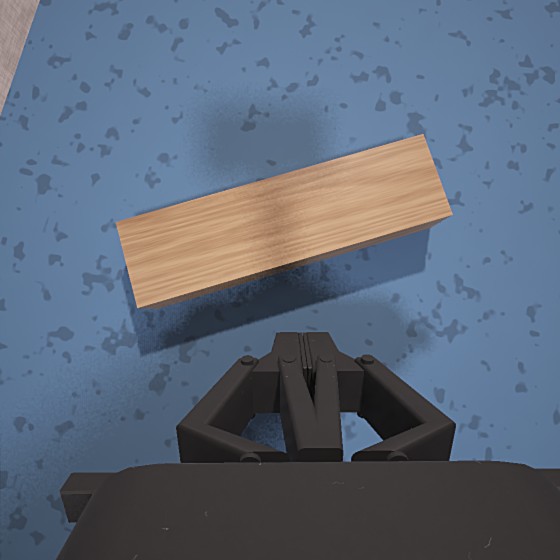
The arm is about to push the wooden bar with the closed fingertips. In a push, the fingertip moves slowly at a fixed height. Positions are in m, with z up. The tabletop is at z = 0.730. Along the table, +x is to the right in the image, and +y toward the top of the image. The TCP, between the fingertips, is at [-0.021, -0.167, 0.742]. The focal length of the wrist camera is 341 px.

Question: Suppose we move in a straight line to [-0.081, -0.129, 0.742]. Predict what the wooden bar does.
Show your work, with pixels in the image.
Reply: The push goes from [302, 350] to [171, 265].
In the image, it goes mostly left.
The center of mass is at [284, 225].
The push's line passes below the center of mass.
Pushing left, below the center of mass, turns it clockwise.
Answer: It slides, and turns clockwise by about 15° (seen from above).

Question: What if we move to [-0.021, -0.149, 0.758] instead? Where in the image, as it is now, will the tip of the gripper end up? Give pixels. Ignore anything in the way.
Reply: [304, 309]
